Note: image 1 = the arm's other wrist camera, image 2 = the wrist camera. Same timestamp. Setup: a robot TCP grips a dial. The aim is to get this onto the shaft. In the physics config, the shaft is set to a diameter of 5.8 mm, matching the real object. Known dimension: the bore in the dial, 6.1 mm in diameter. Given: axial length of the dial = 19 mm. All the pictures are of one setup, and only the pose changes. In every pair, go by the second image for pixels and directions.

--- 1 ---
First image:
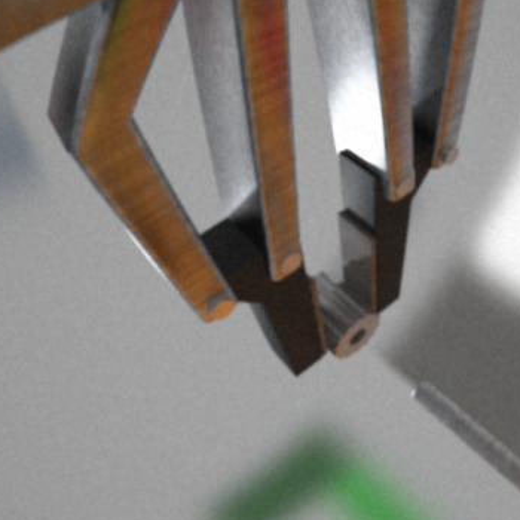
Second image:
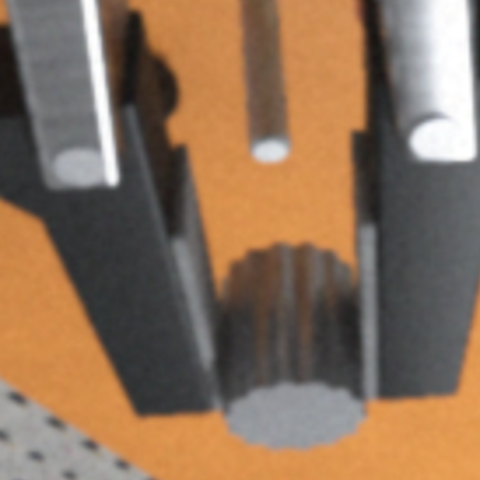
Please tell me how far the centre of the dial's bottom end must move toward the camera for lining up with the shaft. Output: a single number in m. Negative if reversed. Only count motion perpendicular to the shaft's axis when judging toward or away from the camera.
-0.002
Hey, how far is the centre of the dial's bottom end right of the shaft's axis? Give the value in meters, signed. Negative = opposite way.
0.001
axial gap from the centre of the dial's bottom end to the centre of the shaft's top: 0.022 m

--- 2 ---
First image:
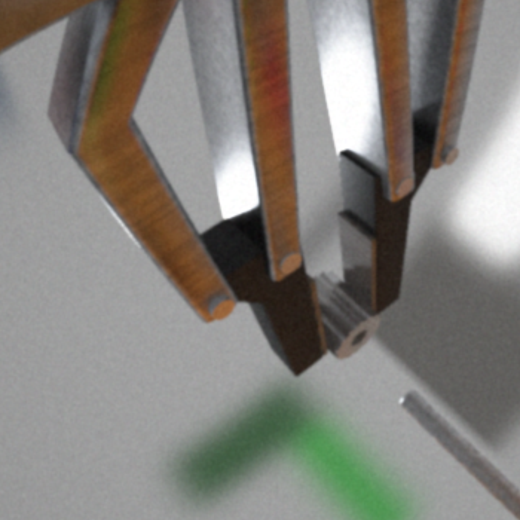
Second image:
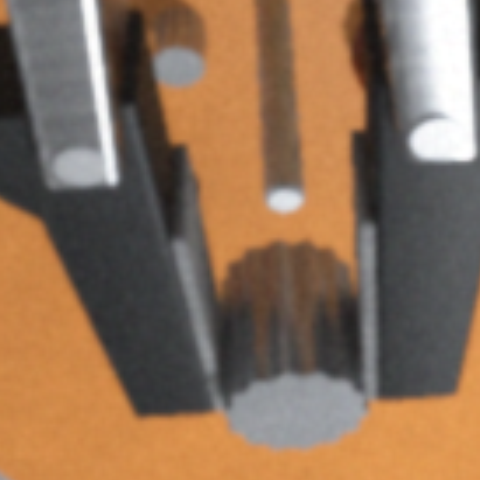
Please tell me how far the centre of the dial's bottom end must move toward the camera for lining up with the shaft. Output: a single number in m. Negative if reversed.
-0.007
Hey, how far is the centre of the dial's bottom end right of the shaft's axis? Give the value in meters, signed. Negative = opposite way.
0.000
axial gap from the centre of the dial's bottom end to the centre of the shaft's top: 0.019 m

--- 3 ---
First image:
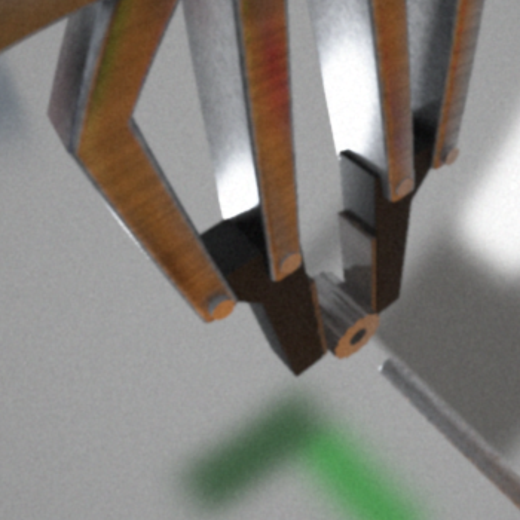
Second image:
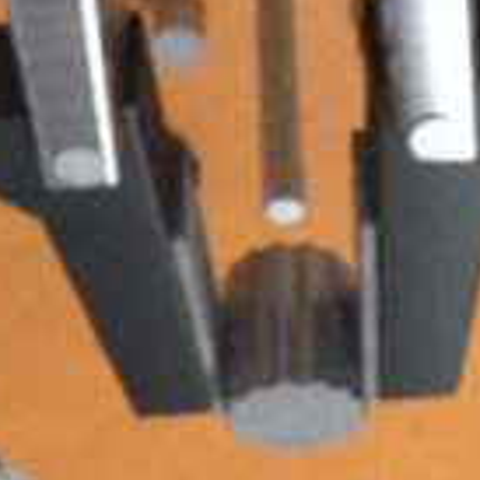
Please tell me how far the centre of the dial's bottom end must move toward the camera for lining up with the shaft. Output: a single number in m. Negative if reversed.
0.000
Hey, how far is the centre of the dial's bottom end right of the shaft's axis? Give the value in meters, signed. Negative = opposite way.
0.000
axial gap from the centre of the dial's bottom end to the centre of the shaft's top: 0.011 m
